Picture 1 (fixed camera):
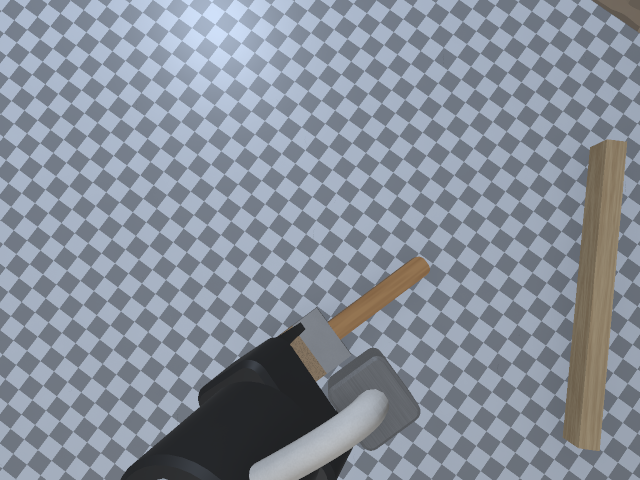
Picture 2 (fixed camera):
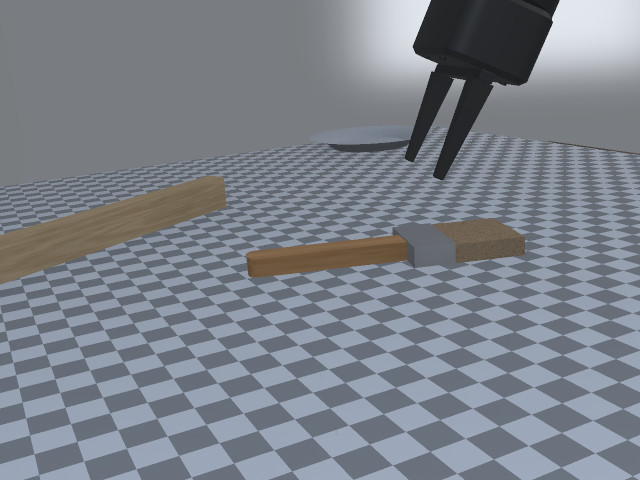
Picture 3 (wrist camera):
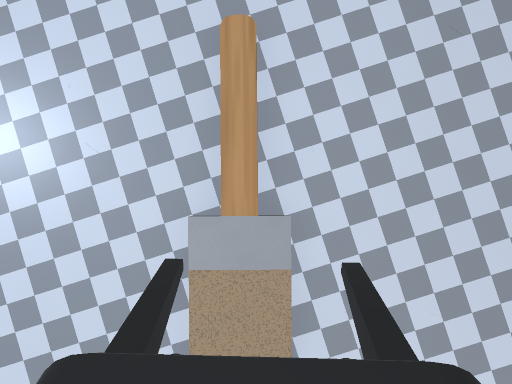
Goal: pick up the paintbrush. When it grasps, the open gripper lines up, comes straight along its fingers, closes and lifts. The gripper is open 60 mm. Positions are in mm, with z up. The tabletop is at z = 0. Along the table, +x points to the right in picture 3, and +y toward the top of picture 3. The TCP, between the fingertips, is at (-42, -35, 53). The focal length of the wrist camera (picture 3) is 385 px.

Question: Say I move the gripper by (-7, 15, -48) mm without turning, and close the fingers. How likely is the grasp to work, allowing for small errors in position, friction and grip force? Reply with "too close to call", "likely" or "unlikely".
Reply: too close to call
